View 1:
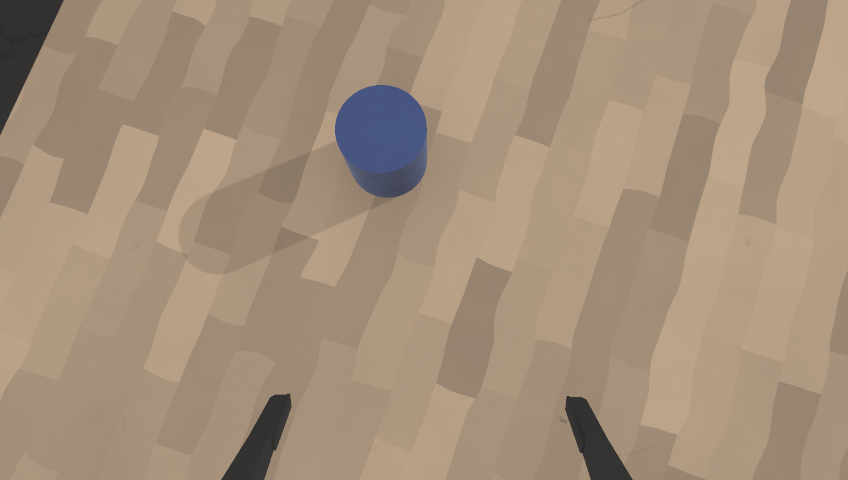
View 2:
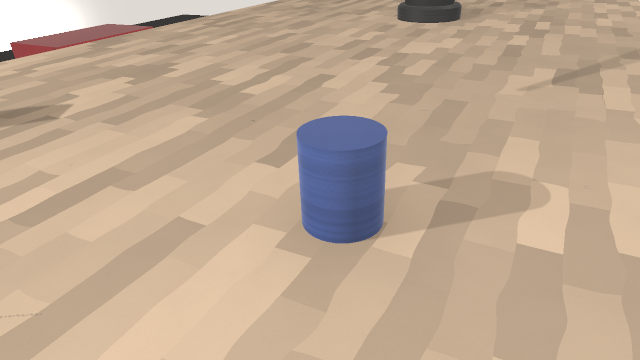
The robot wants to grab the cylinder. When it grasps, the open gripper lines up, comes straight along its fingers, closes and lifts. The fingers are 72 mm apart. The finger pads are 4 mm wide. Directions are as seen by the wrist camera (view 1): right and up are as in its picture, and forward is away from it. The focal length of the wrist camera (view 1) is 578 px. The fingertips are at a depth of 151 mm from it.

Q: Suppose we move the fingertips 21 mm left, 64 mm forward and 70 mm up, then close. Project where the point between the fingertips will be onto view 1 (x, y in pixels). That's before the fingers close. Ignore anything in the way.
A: [371, 165]

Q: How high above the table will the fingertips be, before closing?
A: 38 mm

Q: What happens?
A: It slips out as the fingers close.

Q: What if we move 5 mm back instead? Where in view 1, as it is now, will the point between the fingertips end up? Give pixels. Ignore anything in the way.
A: [428, 407]

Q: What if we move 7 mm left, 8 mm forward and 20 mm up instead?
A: [403, 320]

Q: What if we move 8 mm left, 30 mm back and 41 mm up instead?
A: [388, 245]

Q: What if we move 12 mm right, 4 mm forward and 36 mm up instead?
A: [471, 265]

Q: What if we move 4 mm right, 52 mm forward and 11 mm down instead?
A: [439, 390]

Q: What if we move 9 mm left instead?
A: [392, 401]

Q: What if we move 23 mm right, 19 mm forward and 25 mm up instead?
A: [503, 298]
